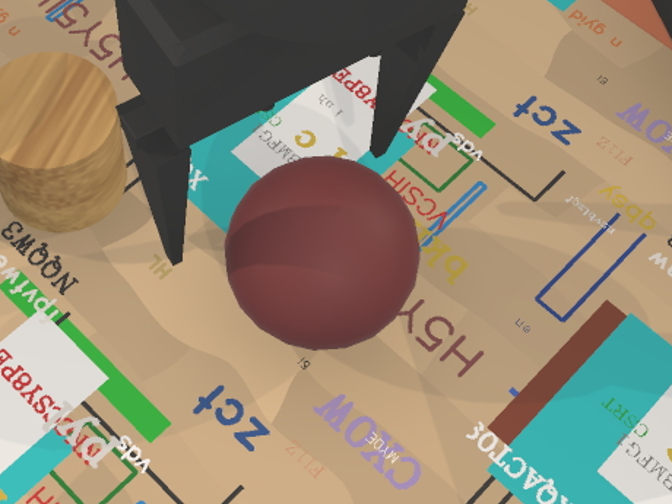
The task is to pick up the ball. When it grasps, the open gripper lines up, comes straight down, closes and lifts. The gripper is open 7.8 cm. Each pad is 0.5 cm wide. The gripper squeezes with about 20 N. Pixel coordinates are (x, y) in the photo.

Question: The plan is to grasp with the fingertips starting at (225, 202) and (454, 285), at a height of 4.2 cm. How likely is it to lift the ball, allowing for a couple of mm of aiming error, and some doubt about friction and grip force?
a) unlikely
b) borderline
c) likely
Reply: b
